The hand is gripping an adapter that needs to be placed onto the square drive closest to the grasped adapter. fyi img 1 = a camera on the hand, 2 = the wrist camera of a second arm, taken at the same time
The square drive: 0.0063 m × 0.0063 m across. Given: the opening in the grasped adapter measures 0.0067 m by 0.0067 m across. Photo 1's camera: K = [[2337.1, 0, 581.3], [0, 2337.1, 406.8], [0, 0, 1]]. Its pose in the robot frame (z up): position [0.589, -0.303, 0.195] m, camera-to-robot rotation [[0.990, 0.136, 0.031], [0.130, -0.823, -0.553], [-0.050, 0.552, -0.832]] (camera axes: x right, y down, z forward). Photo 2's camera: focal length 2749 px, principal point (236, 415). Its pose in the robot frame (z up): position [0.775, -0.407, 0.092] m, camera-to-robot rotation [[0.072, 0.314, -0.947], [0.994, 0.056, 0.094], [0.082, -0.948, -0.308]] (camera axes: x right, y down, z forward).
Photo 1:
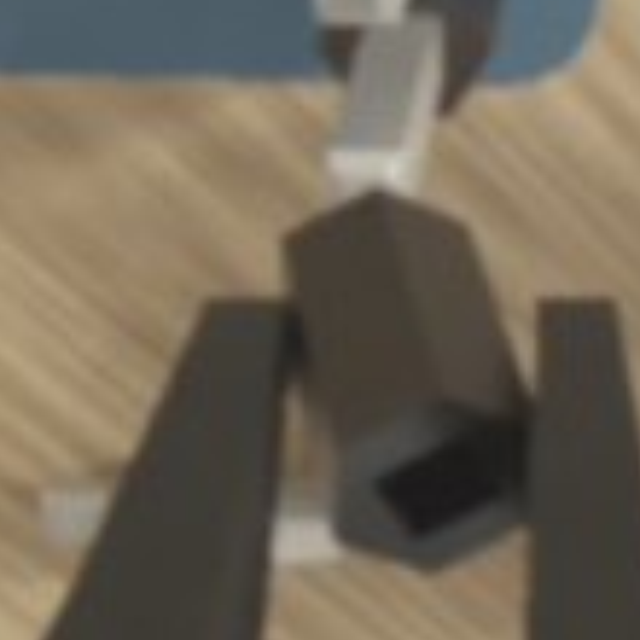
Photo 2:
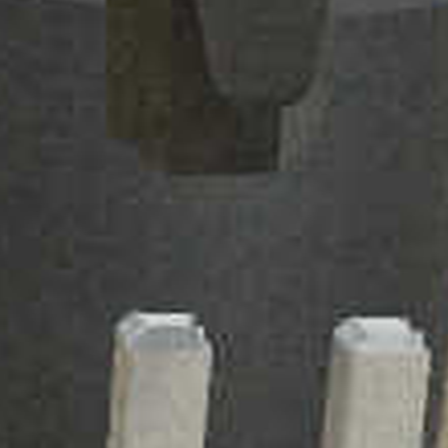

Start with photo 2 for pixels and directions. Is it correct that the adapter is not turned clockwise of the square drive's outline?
Yes
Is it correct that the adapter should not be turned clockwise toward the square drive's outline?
No
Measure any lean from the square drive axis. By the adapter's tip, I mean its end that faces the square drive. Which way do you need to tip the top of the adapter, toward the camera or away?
away
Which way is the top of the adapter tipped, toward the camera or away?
toward
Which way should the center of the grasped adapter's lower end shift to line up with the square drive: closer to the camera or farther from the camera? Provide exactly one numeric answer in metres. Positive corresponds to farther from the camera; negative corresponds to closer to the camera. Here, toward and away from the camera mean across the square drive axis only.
0.0021
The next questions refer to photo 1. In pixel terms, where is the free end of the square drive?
(365, 195)
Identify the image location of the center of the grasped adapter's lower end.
(372, 271)
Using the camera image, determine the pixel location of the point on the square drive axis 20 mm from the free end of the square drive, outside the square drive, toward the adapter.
(329, 329)
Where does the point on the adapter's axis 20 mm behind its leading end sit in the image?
(426, 449)
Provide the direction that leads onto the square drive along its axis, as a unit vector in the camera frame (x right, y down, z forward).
[0.05, -0.55, 0.83]
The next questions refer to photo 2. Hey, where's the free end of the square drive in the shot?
(165, 319)
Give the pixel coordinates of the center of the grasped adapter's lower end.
(215, 130)
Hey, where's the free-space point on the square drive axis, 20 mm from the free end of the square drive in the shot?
(185, 58)
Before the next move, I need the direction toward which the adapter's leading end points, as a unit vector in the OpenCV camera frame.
[-0.02, 0.81, 0.59]
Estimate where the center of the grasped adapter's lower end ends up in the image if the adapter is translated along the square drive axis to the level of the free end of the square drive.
(199, 330)
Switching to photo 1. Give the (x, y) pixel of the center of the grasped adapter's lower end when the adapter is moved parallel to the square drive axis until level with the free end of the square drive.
(396, 172)
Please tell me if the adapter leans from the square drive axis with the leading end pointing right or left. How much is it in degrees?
Left, 18°
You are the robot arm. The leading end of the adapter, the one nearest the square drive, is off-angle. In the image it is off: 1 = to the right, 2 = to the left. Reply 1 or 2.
2
